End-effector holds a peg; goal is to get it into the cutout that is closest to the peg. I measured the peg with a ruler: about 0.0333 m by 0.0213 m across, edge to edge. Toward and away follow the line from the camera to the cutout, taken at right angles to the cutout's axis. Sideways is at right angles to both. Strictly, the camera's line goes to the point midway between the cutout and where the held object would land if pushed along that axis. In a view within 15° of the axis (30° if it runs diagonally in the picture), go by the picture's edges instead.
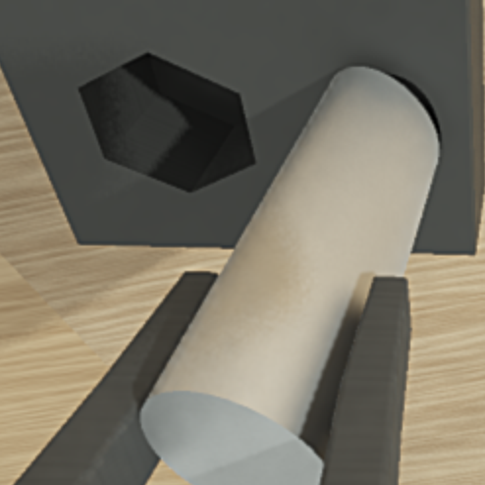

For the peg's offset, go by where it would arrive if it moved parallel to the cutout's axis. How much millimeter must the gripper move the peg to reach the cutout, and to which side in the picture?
2.4 mm to the right

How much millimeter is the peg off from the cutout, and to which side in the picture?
2.4 mm to the left

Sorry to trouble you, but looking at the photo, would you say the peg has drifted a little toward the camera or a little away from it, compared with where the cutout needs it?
toward

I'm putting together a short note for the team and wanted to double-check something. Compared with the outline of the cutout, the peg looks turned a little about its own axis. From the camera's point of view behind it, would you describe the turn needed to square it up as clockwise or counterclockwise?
Clockwise

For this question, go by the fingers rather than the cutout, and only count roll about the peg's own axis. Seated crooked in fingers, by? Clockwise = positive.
-25°

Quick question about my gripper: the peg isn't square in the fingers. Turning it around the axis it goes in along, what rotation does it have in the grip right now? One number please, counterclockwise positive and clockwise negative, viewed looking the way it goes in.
25°

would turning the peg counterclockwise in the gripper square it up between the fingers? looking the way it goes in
no

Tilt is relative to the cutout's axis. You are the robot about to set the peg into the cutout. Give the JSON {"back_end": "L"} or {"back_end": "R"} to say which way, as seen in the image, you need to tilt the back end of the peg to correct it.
{"back_end": "R"}
